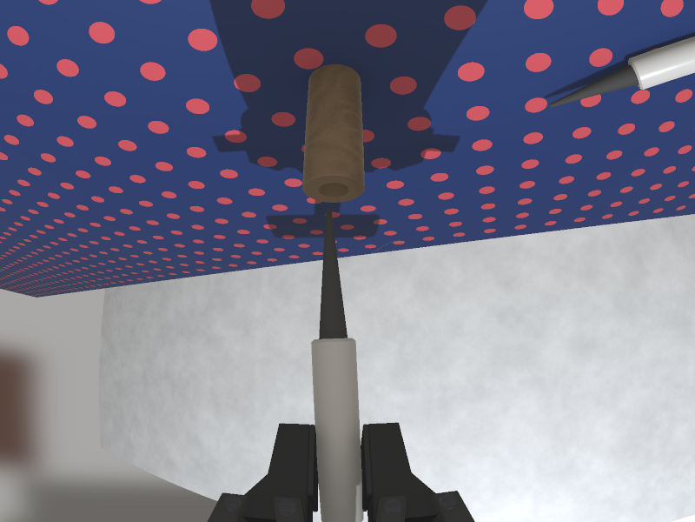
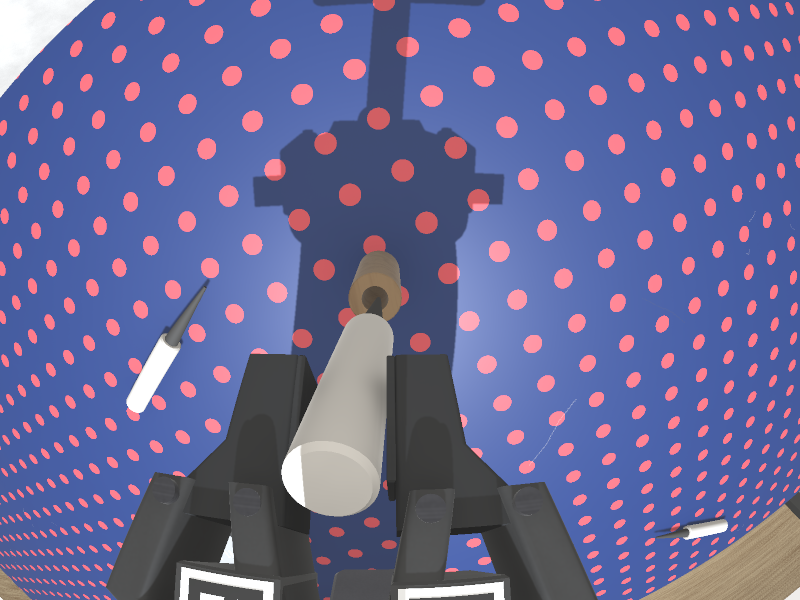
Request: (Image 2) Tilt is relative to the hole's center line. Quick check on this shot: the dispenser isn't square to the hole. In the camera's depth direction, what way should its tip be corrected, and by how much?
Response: Toward the camera, 2.2°

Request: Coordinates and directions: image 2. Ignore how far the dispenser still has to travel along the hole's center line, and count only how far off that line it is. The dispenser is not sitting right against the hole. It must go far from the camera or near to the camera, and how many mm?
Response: Far from the camera, by 2.1 mm.

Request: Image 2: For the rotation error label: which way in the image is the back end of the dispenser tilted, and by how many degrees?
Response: Left, 2.4°

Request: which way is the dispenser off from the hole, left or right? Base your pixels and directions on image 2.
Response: right

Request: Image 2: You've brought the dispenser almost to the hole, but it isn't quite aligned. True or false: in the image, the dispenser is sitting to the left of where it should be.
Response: False

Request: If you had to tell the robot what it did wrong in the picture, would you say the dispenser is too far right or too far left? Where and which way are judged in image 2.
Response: I'd say it's too far right.
